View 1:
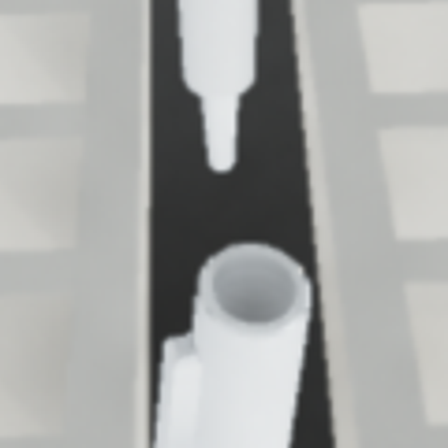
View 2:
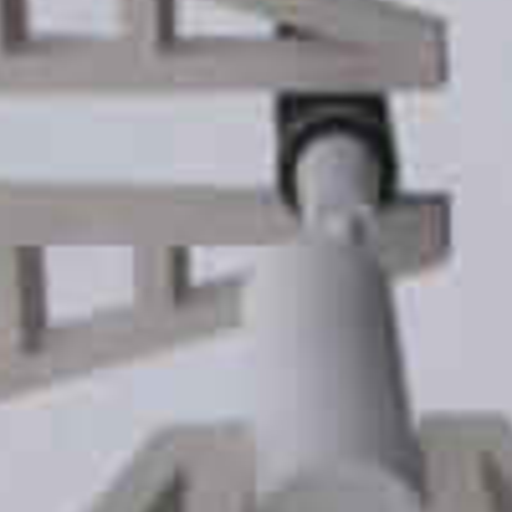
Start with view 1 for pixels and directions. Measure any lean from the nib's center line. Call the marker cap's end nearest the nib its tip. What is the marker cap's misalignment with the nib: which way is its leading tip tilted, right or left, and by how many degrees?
Right, 5.1 degrees

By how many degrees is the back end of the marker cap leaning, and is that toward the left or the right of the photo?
5.1°, toward the left.

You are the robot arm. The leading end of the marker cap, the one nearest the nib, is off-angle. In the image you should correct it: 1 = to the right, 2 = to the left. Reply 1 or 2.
2

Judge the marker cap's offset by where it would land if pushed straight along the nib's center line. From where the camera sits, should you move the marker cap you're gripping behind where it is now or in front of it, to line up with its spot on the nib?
Behind

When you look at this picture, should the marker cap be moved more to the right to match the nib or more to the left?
left

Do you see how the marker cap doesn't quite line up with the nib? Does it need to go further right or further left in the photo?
It needs to go further left.
